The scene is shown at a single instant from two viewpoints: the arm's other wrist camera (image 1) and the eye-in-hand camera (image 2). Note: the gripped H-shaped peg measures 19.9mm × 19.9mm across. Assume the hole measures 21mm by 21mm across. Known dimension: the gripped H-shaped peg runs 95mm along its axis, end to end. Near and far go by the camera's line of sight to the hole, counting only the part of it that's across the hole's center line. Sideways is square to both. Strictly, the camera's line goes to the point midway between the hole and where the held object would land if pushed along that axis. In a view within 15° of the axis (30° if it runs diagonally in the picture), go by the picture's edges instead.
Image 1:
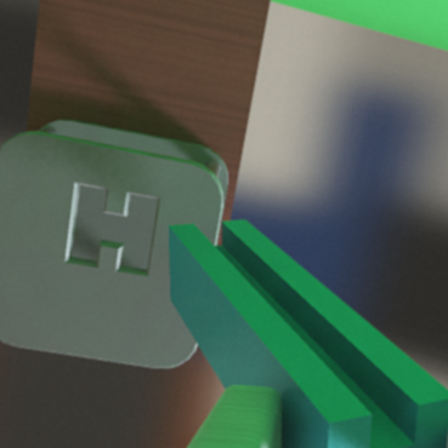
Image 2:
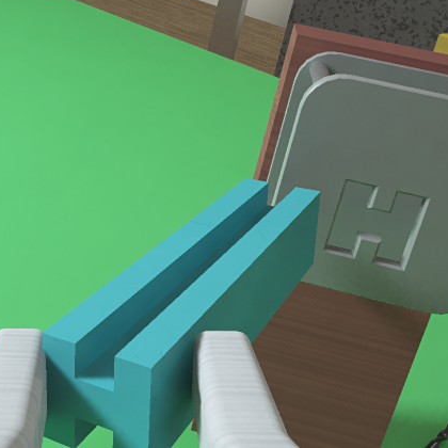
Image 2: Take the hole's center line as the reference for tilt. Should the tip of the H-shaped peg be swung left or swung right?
It should be swung left.
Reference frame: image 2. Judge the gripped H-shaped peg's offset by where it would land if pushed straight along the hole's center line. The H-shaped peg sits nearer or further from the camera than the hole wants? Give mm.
Nearer, 11 mm.
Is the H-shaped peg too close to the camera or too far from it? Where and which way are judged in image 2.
Too close
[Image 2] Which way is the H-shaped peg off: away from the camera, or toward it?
toward
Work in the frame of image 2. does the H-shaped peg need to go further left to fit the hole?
no
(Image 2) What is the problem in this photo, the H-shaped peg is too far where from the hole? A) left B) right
A
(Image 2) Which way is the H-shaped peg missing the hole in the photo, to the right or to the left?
It's missing it to the left.
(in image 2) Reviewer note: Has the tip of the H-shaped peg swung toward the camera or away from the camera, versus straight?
The tip has swung 8° away from the camera.
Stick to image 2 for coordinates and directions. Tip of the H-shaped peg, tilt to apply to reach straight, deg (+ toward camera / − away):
8°
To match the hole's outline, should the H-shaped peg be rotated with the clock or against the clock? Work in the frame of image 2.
with
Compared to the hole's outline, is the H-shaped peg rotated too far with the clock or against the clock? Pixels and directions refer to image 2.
against
